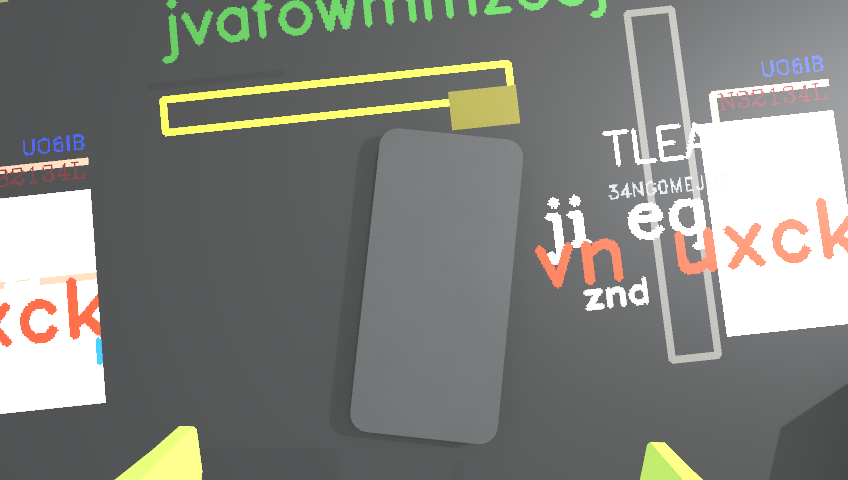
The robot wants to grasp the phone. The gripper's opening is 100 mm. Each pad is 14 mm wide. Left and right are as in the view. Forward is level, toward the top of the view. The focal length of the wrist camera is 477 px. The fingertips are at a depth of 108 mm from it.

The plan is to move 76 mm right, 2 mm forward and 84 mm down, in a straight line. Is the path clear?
Yes.

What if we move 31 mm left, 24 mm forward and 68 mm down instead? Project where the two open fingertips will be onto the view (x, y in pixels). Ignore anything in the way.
(205, 312) and (474, 321)
